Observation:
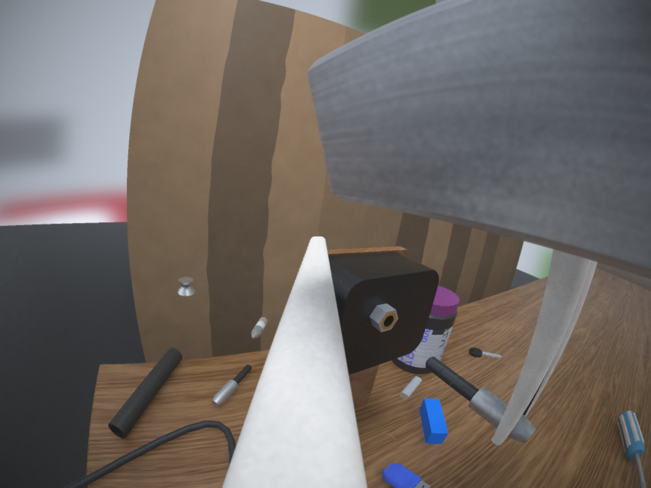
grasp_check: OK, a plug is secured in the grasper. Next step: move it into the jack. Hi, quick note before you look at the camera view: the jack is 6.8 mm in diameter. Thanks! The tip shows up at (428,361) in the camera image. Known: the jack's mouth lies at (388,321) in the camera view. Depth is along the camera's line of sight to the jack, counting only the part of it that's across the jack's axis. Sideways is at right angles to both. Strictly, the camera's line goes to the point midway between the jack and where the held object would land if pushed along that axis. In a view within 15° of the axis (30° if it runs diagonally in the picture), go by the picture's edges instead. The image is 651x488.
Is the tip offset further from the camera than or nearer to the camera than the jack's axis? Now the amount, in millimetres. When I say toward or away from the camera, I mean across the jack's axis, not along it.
3.2 mm further
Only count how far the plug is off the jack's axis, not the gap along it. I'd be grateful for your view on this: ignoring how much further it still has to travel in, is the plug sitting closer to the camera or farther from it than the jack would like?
farther
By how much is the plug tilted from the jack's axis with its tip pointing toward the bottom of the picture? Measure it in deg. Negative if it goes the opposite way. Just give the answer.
-1
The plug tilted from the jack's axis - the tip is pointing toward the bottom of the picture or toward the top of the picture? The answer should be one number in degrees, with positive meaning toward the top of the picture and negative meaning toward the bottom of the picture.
1
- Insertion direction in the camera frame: [-0.50, -0.30, 0.82]
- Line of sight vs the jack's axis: 54 degrees
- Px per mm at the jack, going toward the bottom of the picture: 1.9
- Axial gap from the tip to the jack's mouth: 31.5 mm
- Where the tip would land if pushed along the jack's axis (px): (386,329)
